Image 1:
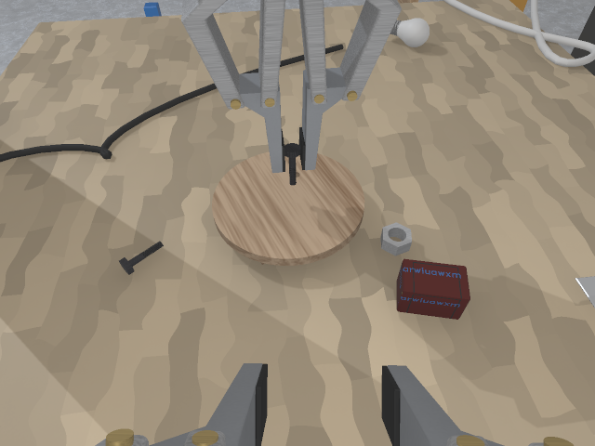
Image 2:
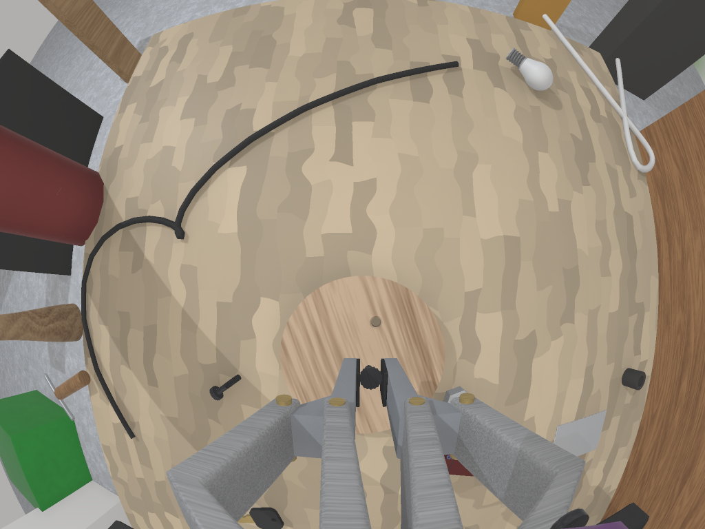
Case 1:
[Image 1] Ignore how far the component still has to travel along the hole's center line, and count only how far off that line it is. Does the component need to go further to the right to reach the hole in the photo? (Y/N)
Y
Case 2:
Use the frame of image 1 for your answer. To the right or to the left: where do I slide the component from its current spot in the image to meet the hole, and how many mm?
To the right, 1.7 mm
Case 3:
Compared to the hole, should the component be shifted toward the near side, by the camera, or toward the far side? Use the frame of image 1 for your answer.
Toward the far side, 22.3 mm.
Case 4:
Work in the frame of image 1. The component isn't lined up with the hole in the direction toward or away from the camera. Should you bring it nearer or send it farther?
Farther
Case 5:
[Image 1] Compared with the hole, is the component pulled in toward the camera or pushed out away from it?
Pulled in
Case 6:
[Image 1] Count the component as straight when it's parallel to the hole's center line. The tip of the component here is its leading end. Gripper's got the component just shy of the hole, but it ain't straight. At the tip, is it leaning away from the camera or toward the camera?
Toward
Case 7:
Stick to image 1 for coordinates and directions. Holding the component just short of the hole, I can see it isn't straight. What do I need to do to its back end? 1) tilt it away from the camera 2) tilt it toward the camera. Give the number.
2
